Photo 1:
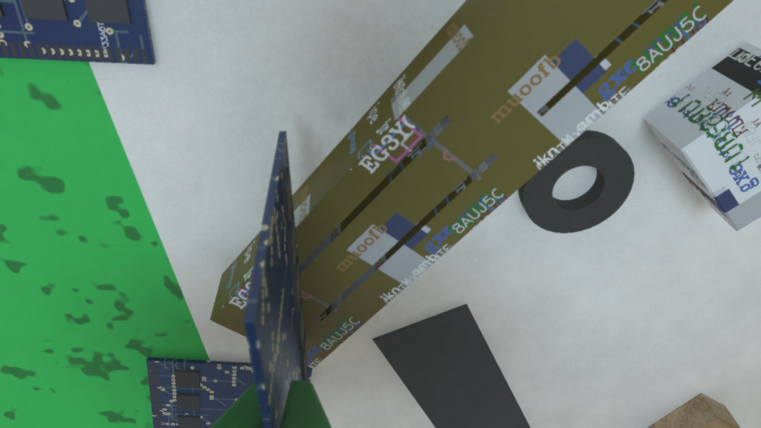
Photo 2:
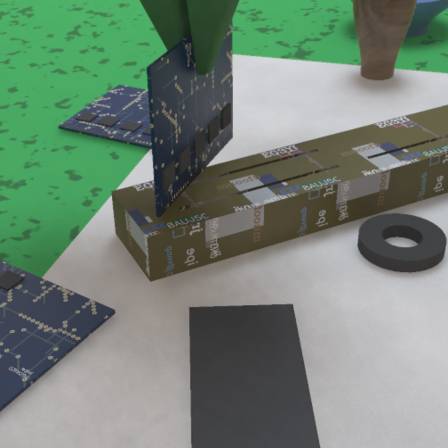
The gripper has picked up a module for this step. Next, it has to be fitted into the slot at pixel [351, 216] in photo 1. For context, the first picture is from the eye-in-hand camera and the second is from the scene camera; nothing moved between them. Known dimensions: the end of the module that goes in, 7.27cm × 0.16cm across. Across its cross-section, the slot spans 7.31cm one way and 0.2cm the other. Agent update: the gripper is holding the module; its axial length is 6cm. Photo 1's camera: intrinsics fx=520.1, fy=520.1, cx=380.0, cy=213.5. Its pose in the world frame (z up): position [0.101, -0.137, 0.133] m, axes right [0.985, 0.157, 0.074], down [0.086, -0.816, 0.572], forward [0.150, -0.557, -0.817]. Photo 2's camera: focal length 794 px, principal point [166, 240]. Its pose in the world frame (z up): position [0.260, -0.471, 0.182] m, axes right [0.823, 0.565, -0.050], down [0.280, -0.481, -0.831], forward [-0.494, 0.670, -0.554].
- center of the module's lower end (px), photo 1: [294, 251]
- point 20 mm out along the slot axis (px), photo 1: [354, 266]
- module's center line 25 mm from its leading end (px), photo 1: [288, 318]
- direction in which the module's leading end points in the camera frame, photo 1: [-0.07, -0.57, 0.82]
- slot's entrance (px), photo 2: [242, 169]
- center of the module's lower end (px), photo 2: [197, 174]
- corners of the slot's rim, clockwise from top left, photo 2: [164, 188], [313, 149], [316, 151], [166, 190]
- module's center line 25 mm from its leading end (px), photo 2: [195, 119]
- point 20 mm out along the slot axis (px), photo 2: [242, 125]
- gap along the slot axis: 0.2 mm
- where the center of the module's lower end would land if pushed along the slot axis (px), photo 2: [197, 174]
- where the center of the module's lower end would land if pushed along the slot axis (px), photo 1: [294, 250]

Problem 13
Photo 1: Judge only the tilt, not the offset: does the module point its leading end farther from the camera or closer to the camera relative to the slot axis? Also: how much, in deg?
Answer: 0.0°

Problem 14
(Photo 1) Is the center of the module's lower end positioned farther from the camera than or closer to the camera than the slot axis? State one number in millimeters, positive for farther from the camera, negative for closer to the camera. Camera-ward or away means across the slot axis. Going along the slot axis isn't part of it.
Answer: 11.9

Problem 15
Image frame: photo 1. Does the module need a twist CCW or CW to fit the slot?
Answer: It needs a 40.0° twist CW.

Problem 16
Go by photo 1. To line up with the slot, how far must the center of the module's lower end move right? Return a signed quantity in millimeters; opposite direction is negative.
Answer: 15.0

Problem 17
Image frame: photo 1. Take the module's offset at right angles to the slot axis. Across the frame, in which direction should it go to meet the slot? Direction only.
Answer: right

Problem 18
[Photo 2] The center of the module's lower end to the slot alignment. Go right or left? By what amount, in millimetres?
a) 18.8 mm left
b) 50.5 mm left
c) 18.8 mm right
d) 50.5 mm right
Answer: c

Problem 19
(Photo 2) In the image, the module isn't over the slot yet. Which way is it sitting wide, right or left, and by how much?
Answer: Left, 18.8 mm
